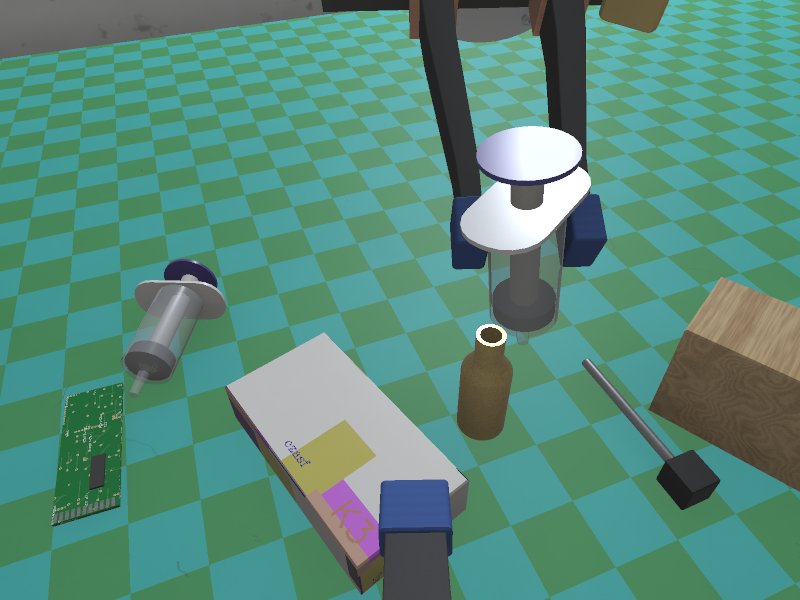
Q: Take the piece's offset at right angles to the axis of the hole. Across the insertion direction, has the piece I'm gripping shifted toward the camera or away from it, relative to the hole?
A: It has shifted toward the camera.

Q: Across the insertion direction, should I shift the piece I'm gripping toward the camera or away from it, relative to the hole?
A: I should shift it away from the camera.

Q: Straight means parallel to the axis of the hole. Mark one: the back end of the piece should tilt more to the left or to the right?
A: right

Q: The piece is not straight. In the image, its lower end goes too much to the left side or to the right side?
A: right

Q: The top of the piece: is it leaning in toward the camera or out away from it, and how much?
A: In toward the camera, 3 degrees

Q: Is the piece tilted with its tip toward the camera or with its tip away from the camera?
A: It's tilted 3° with its tip away from the camera.

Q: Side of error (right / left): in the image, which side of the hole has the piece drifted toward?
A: Right
